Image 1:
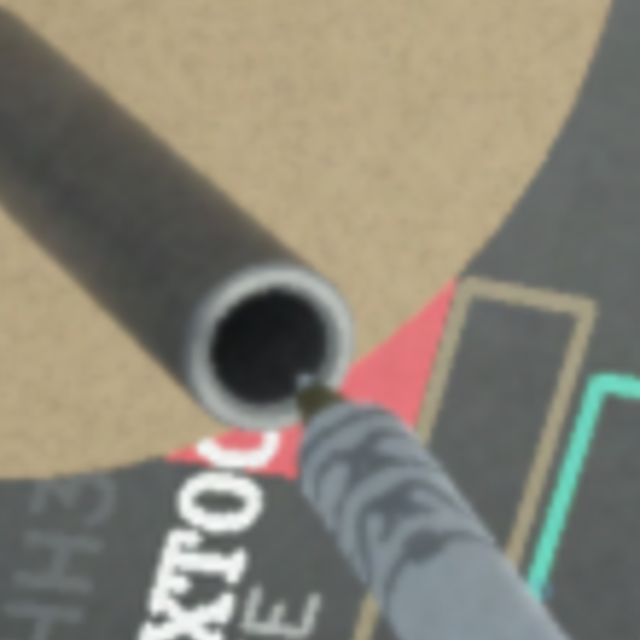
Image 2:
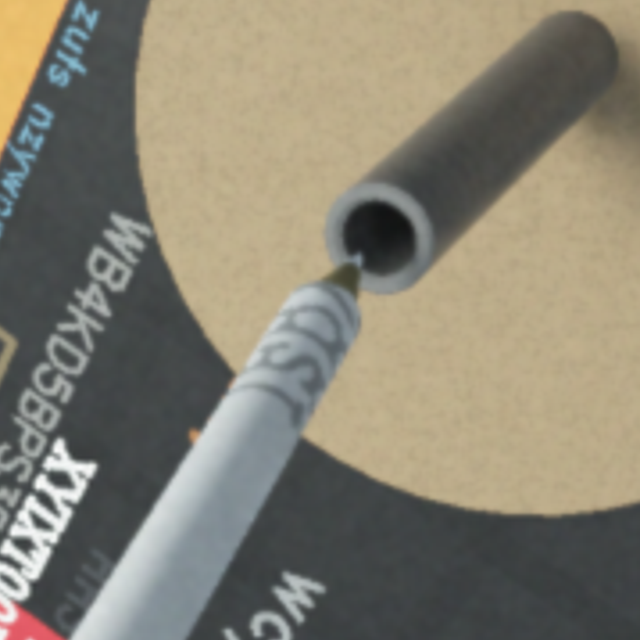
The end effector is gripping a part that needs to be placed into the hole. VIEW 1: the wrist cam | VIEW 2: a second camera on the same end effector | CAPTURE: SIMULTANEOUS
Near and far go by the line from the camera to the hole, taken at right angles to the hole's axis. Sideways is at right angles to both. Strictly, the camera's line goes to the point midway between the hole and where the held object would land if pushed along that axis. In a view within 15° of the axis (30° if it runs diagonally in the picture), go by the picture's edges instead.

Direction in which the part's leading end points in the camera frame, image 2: [0.40, -0.57, 0.72]
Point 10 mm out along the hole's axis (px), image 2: (337, 277)
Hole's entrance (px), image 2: (376, 240)
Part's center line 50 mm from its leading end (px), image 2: (205, 513)
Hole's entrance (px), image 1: (272, 351)
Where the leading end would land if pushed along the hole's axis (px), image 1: (272, 352)
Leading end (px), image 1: (301, 379)
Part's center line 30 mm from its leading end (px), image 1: (430, 565)
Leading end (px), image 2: (358, 257)
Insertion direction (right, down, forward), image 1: [-0.52, -0.46, 0.72]
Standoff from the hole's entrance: 4.9 mm
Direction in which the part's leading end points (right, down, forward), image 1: [-0.40, -0.47, 0.79]
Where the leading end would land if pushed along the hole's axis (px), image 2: (377, 240)
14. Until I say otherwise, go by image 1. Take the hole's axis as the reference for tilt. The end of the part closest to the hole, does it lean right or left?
It leans right.
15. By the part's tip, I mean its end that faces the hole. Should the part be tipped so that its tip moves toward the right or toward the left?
Its tip should move toward the left.
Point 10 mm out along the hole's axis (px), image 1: (333, 406)
